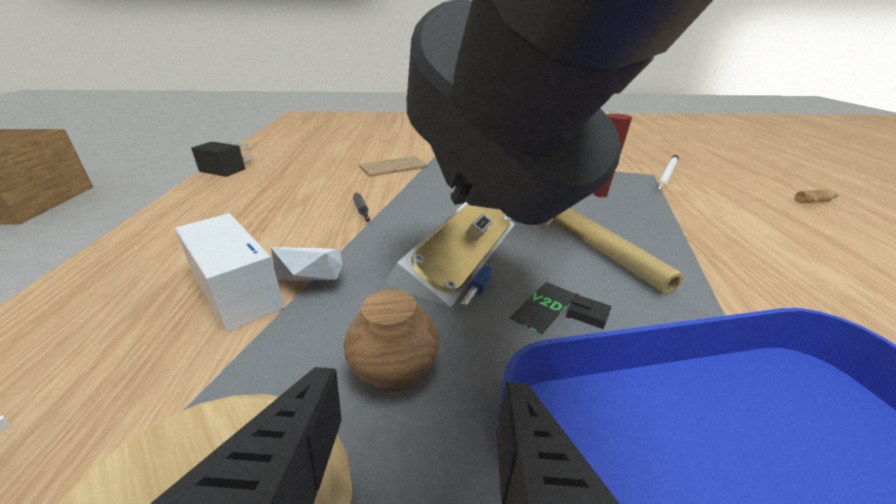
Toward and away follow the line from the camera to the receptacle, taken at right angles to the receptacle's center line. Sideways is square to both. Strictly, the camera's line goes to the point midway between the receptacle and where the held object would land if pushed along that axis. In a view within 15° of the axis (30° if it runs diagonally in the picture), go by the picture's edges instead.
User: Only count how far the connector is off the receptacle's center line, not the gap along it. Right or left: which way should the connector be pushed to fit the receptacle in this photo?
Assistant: It should be pushed to the right.
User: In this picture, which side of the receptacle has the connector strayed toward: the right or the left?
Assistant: It has strayed toward the left.
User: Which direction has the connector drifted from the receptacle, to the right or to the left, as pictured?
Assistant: It has drifted to the left.
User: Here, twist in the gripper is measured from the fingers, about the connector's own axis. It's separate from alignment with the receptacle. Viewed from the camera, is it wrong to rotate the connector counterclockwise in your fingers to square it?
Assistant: No
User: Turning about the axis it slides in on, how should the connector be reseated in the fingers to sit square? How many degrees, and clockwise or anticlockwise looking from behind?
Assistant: 28 degrees anticlockwise
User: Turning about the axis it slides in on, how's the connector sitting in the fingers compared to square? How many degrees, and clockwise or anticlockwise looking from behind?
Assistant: 28 degrees clockwise
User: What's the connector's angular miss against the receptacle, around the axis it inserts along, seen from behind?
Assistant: 30 degrees clockwise
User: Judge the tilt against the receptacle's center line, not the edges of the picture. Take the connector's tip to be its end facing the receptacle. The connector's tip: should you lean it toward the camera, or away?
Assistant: toward
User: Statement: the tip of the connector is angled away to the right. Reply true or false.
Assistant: true
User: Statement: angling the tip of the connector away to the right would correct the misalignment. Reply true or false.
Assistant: false
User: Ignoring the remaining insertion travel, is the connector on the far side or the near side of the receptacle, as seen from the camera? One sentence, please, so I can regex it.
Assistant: It is on the far side.
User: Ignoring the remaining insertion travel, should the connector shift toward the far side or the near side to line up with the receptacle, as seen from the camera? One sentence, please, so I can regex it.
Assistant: It should shift toward the near side.
